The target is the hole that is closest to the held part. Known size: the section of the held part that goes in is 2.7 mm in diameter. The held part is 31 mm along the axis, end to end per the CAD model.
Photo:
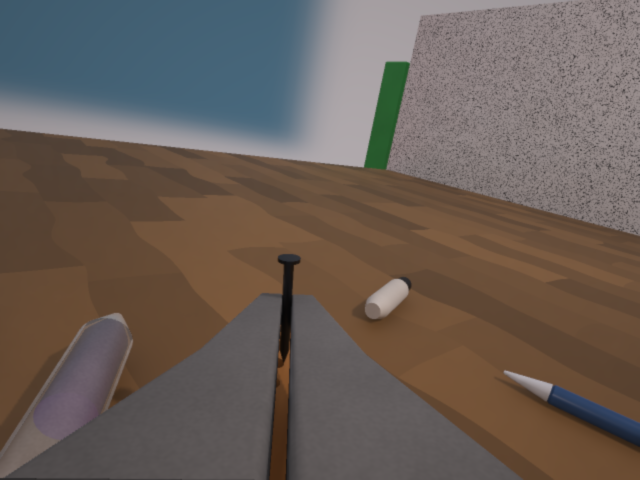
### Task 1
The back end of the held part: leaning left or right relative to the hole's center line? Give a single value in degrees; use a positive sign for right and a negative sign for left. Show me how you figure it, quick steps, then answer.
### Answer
Tip at (283, 362)
30 mm back along its center line: (289, 261)
If it were straight, that would be at (301, 262)
The difference has a component of 12.3 px left
At about 3.87 px/mm, that's 12.3 / 3.87 = 3.2 mm
Its back end leans asin(3.2 / 30) = 6° that way, so its tip points right
So: -6
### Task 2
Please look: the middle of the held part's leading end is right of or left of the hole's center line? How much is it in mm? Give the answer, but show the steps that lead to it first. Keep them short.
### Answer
Tip at (283, 362), hole at (274, 362)
Gap along the axis ≈ 1.1 mm
Pushed straight in, it lands at (283, 365)
Its miss has a component of 8.9 px right
Scale that way ≈ 3.55 px/mm
Offset = 8.9 / 3.55 = 2.5 mm
So: right, 2.5 mm
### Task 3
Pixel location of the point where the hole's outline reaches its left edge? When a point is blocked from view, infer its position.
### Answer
(265, 360)
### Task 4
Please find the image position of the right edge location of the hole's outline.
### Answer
(284, 363)
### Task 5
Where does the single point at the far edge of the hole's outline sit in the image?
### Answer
(275, 357)
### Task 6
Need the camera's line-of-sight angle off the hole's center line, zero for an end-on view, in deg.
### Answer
56°
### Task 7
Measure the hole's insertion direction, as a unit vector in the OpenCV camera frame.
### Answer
[-0.18, 0.95, 0.27]
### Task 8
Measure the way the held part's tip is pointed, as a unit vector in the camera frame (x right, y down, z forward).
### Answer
[-0.07, 0.96, 0.29]
